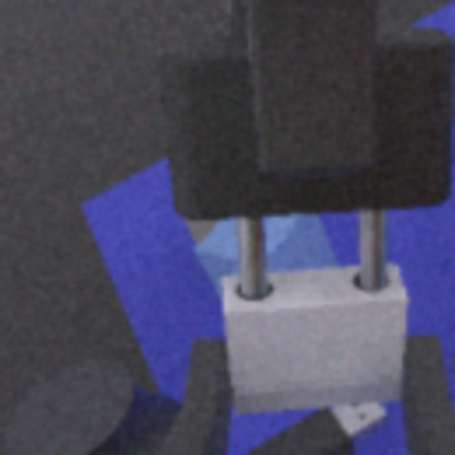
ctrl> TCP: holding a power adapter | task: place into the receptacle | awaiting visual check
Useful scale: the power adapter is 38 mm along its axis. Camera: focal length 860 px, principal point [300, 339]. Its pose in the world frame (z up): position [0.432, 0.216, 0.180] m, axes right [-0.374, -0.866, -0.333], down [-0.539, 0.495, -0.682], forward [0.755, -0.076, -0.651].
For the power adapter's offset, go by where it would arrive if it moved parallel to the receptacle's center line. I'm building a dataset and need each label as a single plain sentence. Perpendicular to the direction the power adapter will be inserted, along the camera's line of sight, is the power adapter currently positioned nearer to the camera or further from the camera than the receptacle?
It is positioned nearer to the camera.
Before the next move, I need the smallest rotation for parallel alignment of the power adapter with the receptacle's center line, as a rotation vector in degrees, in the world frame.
[-3, -10, -4]
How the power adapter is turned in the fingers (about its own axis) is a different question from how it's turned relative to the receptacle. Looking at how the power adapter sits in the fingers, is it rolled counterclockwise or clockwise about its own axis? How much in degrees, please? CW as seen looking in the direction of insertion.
7° clockwise
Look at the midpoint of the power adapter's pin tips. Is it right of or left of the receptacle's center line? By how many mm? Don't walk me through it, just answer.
0 mm
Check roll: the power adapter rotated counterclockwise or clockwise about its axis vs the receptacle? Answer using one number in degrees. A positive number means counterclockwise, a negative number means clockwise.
-2
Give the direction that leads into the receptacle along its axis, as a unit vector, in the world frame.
[0.04, 0.32, -0.95]
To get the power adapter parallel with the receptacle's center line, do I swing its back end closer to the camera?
yes
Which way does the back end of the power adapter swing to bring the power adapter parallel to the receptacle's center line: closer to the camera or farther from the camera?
closer
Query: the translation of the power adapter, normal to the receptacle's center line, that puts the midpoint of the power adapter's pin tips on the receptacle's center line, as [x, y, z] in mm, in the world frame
[1.8, -0.5, -0.1]
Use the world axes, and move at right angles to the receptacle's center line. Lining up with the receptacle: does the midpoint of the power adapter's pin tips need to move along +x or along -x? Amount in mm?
2 mm +x
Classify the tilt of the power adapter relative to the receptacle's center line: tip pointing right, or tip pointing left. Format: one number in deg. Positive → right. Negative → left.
1
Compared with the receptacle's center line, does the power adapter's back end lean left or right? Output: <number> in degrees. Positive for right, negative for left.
-1
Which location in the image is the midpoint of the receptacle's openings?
[313, 285]
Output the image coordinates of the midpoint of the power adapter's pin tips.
[314, 289]
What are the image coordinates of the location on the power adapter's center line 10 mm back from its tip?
[312, 230]
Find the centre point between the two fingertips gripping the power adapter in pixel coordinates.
[300, 153]
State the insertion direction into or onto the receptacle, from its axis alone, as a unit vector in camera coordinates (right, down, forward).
[0.02, 0.78, 0.62]
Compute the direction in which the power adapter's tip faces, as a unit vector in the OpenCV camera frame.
[0.04, 0.89, 0.46]
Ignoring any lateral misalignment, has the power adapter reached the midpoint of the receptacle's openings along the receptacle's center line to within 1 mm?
yes
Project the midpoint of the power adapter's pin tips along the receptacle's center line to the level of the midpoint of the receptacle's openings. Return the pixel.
[314, 292]
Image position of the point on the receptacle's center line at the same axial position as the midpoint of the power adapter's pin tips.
[312, 282]
